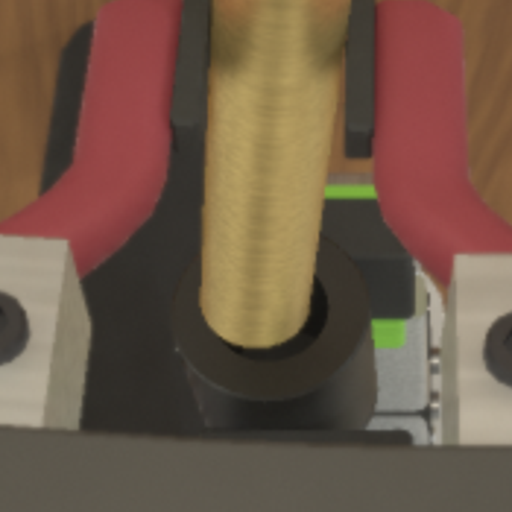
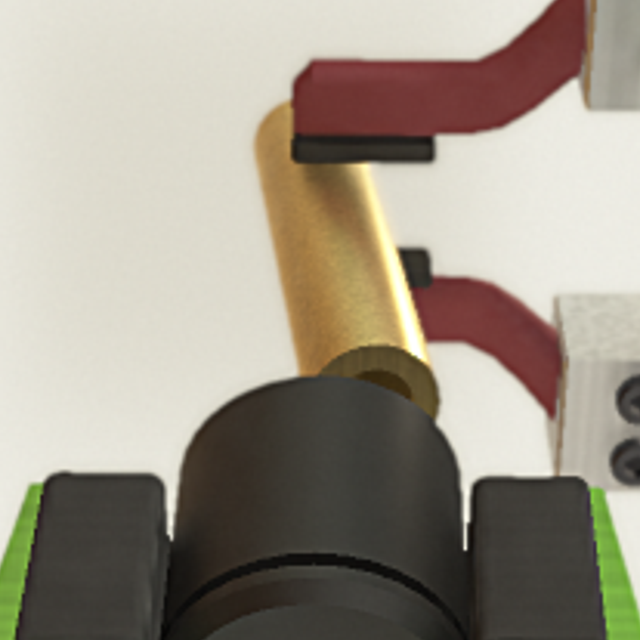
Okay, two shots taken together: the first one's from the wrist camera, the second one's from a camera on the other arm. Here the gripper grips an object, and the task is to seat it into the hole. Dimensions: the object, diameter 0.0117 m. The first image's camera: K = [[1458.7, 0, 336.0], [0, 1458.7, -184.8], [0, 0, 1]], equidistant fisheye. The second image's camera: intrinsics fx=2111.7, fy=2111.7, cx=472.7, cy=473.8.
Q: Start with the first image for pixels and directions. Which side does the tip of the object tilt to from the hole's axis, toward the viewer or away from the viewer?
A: toward
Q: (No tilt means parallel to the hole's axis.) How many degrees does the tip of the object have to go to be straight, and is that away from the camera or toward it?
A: 5°, away from the camera
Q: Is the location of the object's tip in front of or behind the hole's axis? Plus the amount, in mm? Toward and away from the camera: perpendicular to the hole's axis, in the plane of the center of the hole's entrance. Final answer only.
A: 4.1 mm in front
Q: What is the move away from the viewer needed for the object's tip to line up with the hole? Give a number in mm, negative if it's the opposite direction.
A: 4.1
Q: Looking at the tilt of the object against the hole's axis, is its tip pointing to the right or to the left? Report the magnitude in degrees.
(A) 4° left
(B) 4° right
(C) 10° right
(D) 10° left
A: D
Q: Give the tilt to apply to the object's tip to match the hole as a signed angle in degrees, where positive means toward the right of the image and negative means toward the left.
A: +10°
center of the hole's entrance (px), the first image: (269, 308)
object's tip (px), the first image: (255, 302)
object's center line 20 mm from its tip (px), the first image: (264, 189)
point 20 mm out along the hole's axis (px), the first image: (250, 223)
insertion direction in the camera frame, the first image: [0.06, 0.72, 0.70]
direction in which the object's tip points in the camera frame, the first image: [-0.09, 0.79, 0.60]
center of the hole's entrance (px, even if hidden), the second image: (321, 485)
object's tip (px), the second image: (374, 405)
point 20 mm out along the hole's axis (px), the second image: (325, 341)
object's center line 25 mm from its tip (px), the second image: (340, 278)
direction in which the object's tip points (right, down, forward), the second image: [0.17, 0.51, -0.84]
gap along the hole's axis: 10.4 mm
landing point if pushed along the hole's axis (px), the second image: (374, 482)
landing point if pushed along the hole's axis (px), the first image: (264, 342)
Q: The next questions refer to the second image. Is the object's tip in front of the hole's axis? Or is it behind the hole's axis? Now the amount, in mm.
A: 0.4 mm in front
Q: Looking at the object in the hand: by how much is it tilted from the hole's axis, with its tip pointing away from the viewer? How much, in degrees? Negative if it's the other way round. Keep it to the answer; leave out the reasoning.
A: -9
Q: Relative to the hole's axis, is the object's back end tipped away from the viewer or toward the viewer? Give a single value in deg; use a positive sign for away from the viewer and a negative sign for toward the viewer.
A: 9
